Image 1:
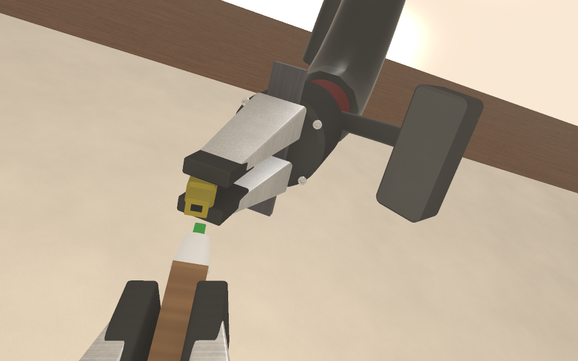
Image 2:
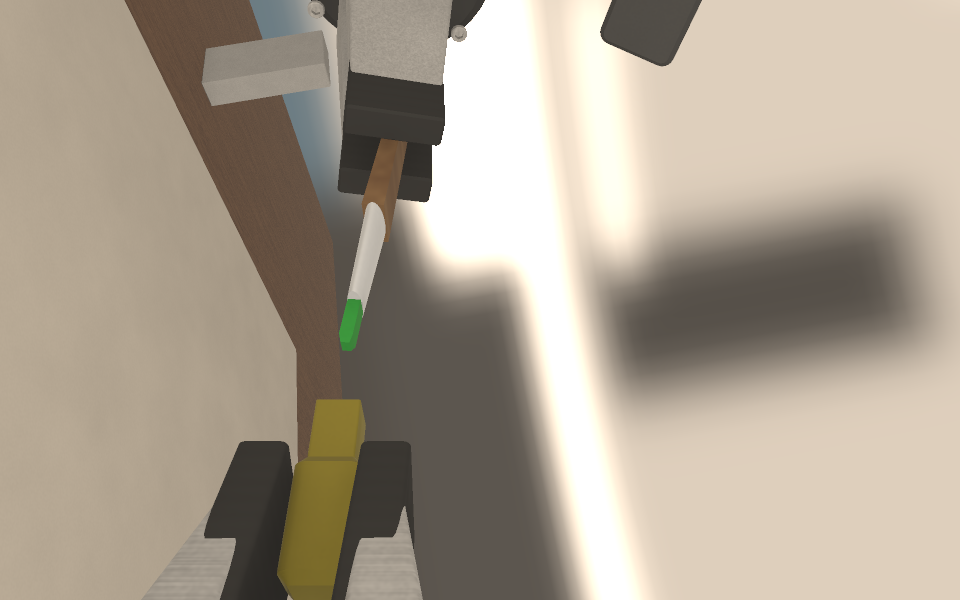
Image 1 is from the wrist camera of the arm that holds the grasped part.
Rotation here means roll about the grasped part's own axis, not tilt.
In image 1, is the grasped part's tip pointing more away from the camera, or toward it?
Away
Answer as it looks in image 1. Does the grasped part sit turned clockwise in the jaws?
Yes
